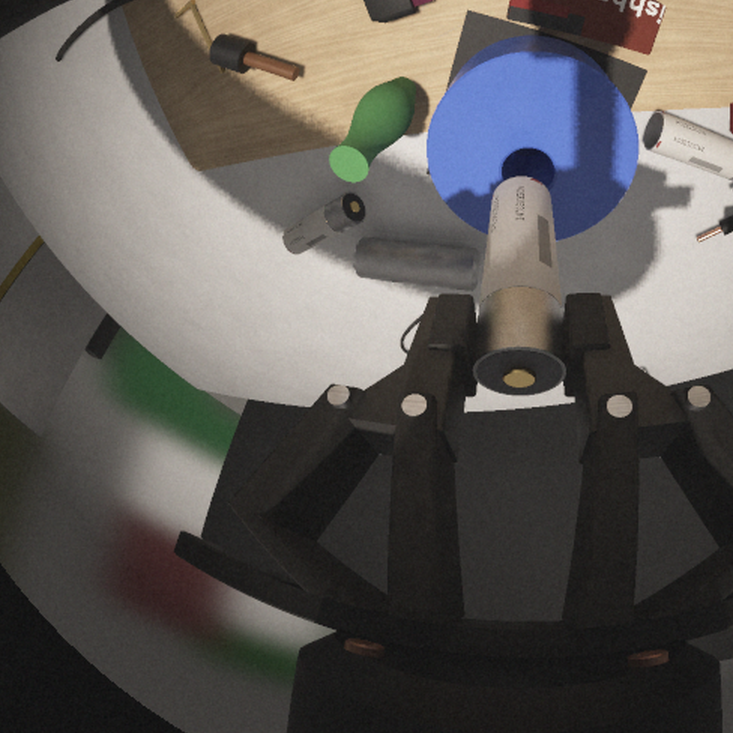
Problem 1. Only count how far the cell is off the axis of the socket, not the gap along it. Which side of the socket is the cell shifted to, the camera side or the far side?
The camera side, 2.0 mm.

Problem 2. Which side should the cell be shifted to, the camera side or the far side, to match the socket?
The far side, 2.0 mm.

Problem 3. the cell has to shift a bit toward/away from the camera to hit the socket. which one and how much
away, 2.0 mm

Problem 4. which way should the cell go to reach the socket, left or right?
right

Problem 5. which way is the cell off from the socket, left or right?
left

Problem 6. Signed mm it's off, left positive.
2.5 mm
